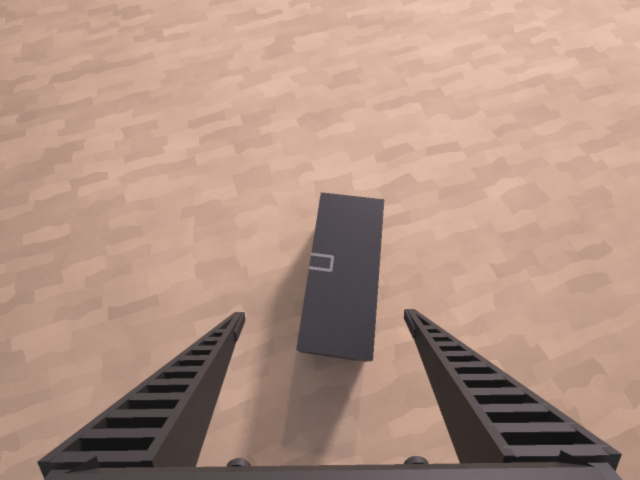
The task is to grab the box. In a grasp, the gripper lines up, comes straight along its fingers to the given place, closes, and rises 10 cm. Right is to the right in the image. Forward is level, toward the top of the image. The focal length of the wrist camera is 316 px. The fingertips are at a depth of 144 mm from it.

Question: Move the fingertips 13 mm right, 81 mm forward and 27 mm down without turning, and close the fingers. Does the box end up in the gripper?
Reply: No
